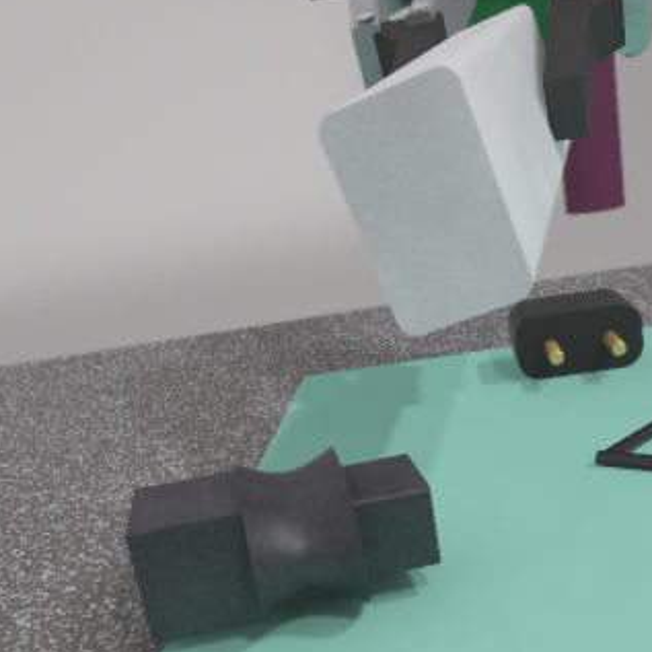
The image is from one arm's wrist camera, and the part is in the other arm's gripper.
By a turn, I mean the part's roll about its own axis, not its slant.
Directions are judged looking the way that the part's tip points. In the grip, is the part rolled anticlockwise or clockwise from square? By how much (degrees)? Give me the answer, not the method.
13 degrees clockwise
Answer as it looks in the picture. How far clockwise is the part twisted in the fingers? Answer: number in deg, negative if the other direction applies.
-13
